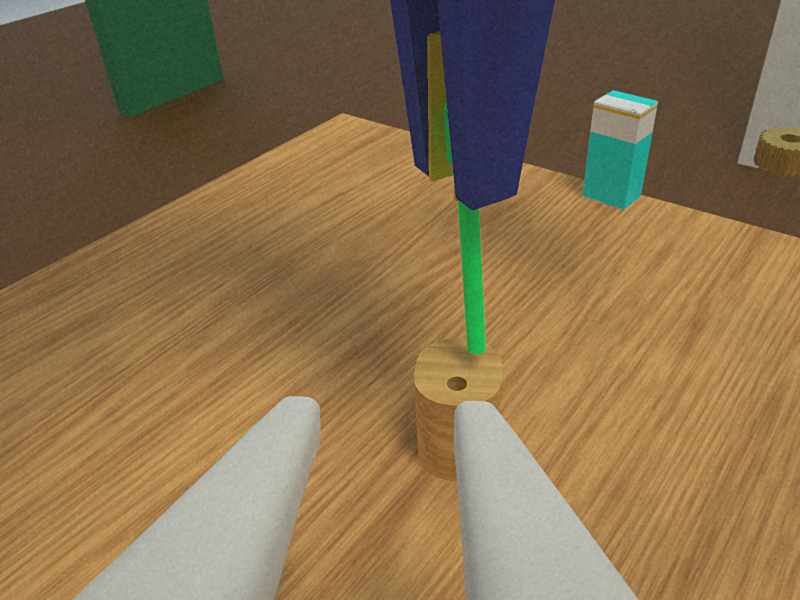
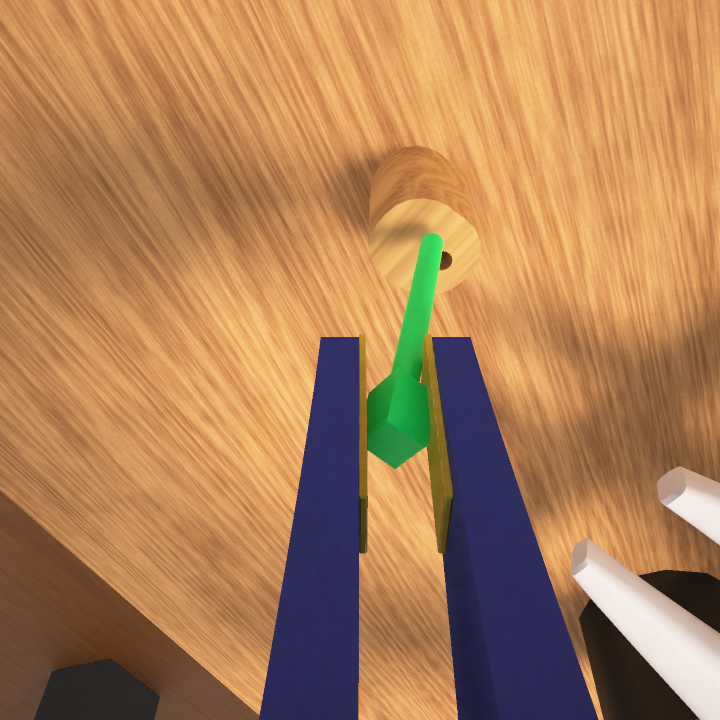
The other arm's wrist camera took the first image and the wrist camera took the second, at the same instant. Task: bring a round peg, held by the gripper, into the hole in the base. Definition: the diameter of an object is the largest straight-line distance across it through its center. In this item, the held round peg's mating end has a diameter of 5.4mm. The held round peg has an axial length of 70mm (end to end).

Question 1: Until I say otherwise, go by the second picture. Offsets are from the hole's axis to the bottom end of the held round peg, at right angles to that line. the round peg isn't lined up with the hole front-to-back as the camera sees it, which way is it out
forward, toward the camera
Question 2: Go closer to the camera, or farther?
Farther.
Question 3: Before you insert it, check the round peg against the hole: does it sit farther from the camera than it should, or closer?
Closer
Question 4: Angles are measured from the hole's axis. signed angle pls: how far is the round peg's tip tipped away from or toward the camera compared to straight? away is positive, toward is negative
+3°
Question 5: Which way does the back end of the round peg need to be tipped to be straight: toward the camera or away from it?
The back end needs to be tipped away from the camera.
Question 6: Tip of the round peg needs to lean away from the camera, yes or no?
No
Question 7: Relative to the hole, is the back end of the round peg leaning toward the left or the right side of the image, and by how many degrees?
Toward the left side, 9 degrees
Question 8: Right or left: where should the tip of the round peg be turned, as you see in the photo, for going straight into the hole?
left
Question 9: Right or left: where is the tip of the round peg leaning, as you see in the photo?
right
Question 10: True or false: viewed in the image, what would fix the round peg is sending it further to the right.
True
